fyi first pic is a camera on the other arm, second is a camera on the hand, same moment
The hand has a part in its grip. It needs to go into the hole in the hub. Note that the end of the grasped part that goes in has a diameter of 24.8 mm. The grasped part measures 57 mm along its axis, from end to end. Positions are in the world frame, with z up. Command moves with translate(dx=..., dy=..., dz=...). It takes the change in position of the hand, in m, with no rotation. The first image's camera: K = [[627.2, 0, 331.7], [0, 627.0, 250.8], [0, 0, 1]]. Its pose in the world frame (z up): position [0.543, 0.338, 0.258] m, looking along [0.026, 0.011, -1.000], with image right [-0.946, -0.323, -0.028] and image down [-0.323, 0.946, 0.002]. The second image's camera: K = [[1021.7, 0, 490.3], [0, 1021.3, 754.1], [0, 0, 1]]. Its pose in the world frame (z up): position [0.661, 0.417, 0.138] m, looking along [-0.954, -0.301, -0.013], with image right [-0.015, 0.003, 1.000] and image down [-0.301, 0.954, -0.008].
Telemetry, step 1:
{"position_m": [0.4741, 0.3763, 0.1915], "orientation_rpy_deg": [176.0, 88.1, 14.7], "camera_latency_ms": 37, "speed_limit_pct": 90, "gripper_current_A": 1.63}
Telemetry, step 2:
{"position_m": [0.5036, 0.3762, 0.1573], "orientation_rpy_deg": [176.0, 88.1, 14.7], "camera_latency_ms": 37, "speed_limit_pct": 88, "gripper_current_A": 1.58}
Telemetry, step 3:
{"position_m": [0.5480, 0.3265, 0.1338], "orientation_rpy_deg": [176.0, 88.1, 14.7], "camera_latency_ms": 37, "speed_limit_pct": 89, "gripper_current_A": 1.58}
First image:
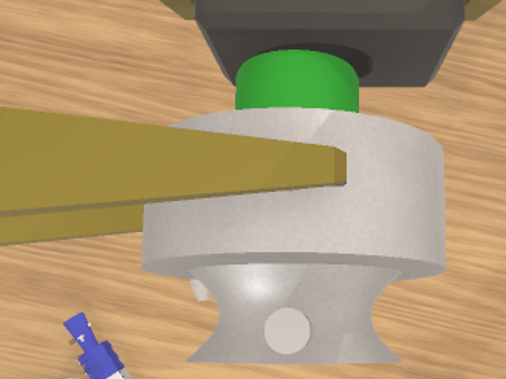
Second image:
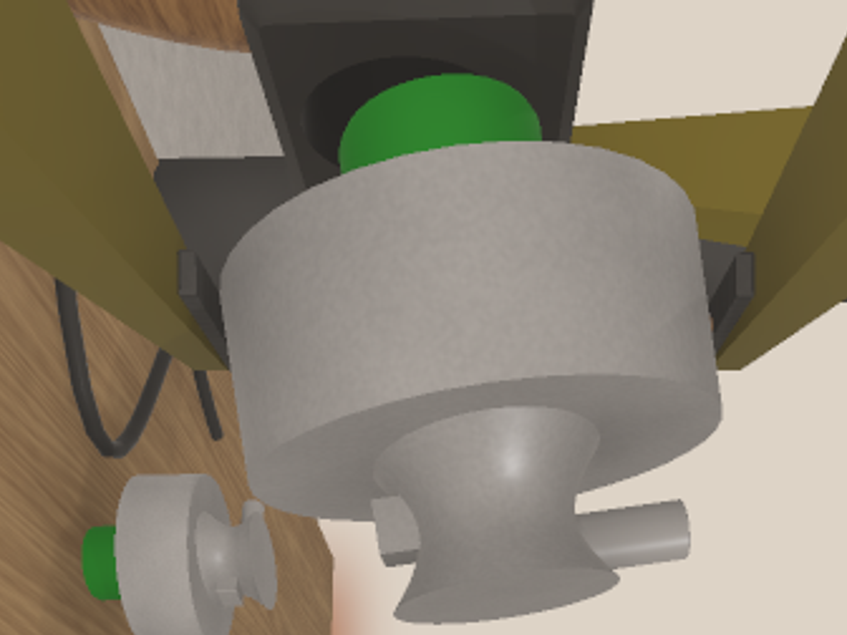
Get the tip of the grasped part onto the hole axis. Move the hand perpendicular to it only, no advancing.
translate(dx=-0.0028, dy=-0.0008, dz=-0.0041)

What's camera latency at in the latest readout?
37 ms

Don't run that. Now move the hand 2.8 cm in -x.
translate(dx=-0.0280, dy=0.0000, dz=0.0000)
